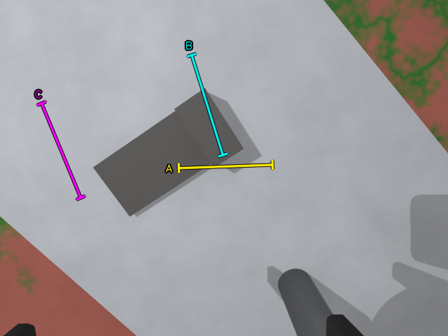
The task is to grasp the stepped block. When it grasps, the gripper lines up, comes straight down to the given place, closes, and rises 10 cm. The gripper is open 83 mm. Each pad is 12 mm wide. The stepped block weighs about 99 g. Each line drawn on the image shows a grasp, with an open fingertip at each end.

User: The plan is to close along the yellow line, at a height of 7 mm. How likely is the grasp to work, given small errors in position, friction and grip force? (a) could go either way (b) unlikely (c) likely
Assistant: b
